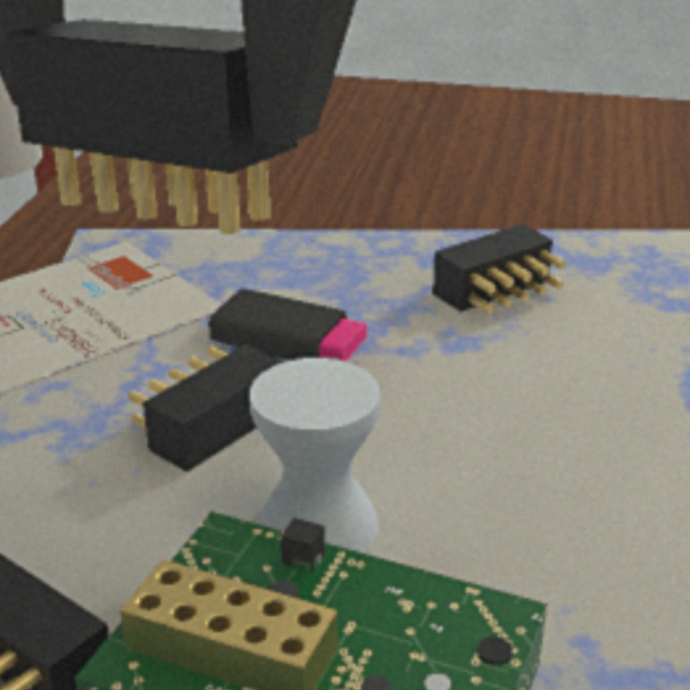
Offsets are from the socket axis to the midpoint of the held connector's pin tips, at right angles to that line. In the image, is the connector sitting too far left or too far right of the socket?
Left

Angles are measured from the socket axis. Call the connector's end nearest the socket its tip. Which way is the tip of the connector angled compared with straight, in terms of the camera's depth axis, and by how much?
Toward the camera, 7.6°

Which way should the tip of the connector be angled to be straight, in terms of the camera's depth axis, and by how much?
Away from the camera, 7.6°

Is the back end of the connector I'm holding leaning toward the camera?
No.

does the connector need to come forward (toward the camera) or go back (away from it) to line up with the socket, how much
forward, 3.3 mm
